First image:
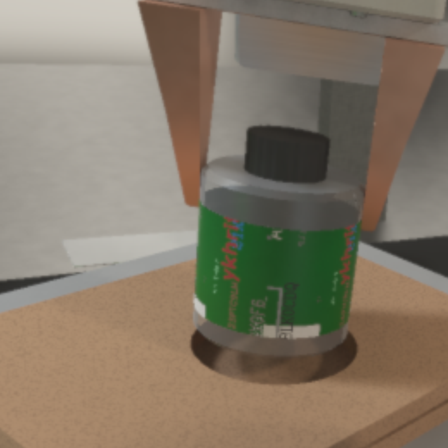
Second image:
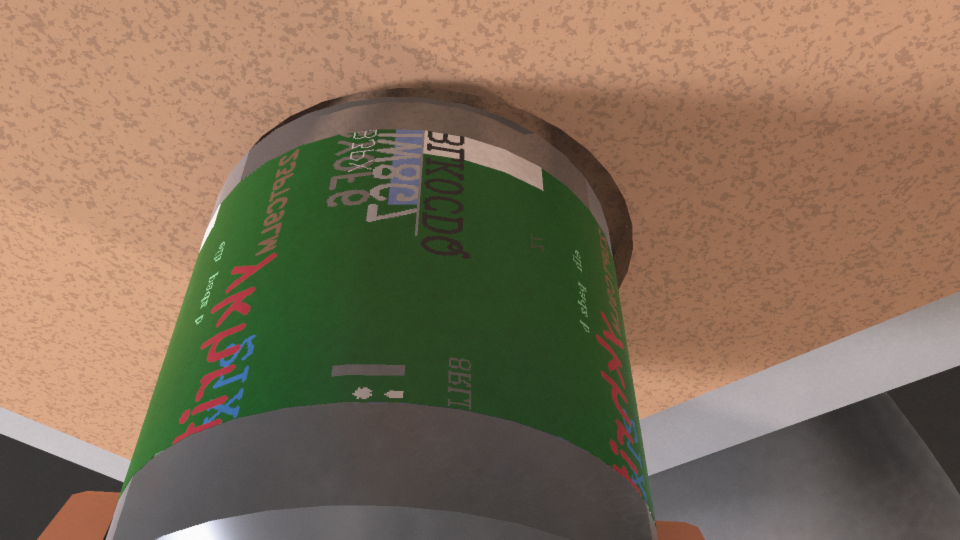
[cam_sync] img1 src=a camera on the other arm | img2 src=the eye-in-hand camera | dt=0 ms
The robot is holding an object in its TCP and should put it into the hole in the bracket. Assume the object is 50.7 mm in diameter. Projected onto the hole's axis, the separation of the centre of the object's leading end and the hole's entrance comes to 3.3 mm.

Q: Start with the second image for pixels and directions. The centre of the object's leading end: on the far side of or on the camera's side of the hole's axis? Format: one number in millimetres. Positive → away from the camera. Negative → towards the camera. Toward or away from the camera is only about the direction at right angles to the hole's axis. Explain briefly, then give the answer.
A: The second image: leading end at (413, 252), hole at (429, 251)
The first image: leading end at (270, 329), hole at (275, 342)
Let g be the gap along the axis, d the offset away from the second image's camera, and s the offset to the right in the second image
s ≈ -2.1 mm
In the second image it looks 0.3 mm out along the axis: 0.75 g + 0.66 d + 0.01 s = 0.3
In the first image it looks 4.5 mm out along the axis: 0.88 g - 0.46 d - 0.06 s = 4.5
Solving: g = 3.3 mm, d = -3.2 mm
So: -3.2

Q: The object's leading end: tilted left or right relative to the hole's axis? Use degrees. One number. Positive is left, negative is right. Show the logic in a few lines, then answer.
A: Leading end at (413, 252)
30 mm back along its center line: (398, 448)
If it were straight, that would be at (387, 459)
The difference has a component of 10.5 px right
At about 9.36 px/mm, that's 10.5 / 9.36 = 1.1 mm
Its rear end leans asin(1.1 / 30) = 2° that way, so its leading end points left
So: 2

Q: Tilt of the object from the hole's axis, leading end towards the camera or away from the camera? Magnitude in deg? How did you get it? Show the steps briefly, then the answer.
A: If it were straight, the object would be seen about 49° from end-on
It's seen about 44° from end-on
Its rear end leans 49 - 44 = 5° towards the camera, so its leading end points away from the camera
So: away, 5 deg
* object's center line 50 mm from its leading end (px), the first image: (284, 182)
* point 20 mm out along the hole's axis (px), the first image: (277, 288)
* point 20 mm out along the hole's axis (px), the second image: (415, 374)
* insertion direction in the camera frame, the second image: [0.04, -0.76, 0.65]
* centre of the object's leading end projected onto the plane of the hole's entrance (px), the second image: (415, 233)
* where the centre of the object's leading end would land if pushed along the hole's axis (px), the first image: (270, 337)

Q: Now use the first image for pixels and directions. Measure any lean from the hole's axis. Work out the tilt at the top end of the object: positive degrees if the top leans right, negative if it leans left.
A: +3°

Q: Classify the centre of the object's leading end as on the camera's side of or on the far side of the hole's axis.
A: far side

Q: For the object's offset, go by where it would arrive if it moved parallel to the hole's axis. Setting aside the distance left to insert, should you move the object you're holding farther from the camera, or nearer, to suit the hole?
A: Nearer
